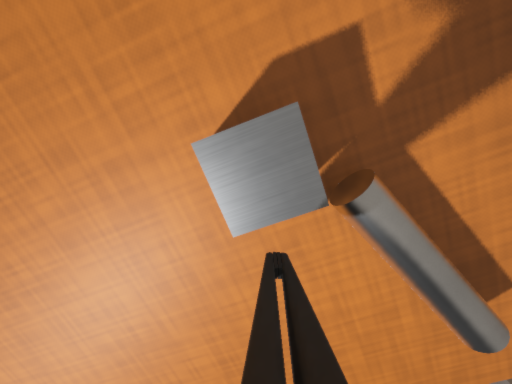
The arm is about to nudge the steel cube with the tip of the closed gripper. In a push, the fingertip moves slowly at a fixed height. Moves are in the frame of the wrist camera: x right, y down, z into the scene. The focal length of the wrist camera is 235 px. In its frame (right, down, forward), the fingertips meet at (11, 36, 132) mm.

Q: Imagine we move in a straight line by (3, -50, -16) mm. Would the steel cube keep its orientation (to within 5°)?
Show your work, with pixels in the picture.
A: The push goes from (276, 256) to (285, 165).
In the picture, it goes mostly up.
The center of mass is at (262, 165).
The push's line passes right of the center of mass.
Pushing up, right of the center of mass, turns it counterclockwise.
Answer: No.
